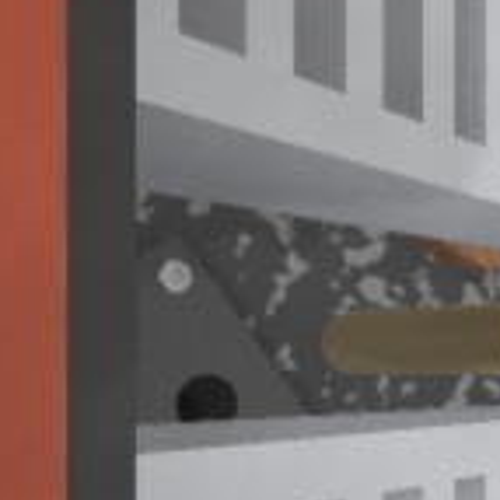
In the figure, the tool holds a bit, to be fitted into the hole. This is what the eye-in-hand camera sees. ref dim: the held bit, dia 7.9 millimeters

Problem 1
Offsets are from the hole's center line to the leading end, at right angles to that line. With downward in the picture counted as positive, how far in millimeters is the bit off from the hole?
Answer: -9.4 mm

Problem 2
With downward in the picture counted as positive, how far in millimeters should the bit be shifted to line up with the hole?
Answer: +9.4 mm

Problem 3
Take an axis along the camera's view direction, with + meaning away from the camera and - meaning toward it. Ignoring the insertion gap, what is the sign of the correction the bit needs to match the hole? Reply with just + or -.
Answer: +
